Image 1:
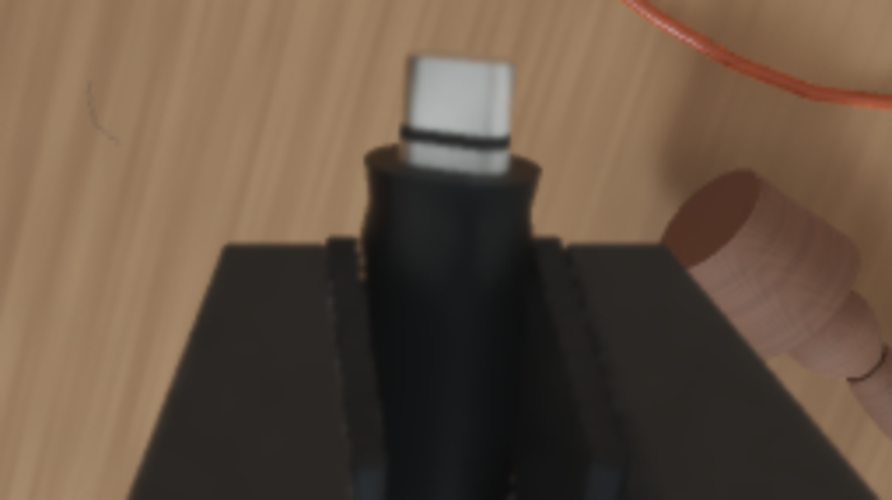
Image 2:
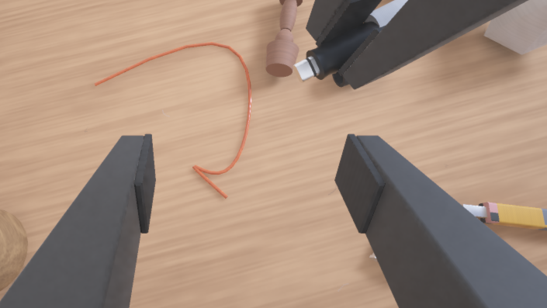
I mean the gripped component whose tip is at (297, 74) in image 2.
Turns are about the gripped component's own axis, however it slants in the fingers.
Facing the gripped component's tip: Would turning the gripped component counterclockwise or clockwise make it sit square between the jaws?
Counterclockwise

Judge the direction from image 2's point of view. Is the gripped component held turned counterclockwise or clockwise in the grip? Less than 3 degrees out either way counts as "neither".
Clockwise

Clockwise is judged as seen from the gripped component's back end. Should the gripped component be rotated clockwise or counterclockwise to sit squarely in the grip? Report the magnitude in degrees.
Clockwise, 23 degrees
